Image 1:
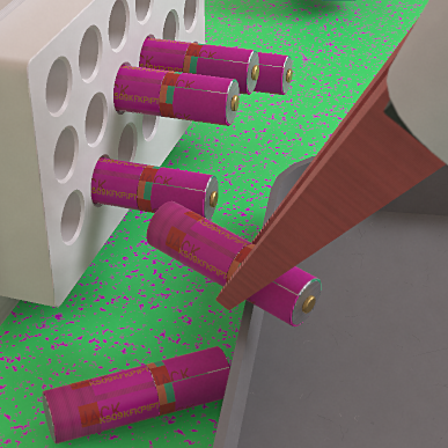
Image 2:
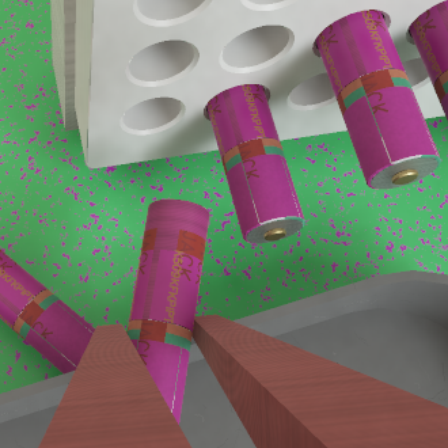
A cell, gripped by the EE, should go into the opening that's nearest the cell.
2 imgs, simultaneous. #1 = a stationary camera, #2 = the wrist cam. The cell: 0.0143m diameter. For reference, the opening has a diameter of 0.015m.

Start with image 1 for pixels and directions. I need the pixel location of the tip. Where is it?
(161, 223)
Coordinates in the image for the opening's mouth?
(73, 217)
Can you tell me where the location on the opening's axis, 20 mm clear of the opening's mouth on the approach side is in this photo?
(135, 228)
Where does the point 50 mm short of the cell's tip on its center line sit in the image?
(306, 303)
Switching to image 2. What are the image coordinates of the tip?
(179, 209)
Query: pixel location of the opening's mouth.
(152, 116)
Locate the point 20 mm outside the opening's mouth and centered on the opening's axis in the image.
(169, 185)
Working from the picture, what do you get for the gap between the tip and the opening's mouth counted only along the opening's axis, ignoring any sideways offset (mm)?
28.2 mm
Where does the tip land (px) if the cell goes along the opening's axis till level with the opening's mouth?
(154, 109)
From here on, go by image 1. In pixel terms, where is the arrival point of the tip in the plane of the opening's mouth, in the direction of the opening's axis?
(72, 207)
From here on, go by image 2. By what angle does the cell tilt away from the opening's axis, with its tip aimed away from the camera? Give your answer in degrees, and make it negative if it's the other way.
-1.5
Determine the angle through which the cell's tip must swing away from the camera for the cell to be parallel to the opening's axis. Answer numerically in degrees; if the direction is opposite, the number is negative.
1.5
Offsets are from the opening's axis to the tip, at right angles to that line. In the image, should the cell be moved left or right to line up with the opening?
Left
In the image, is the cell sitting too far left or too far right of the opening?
Right
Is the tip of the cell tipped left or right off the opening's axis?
right
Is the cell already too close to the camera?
Yes
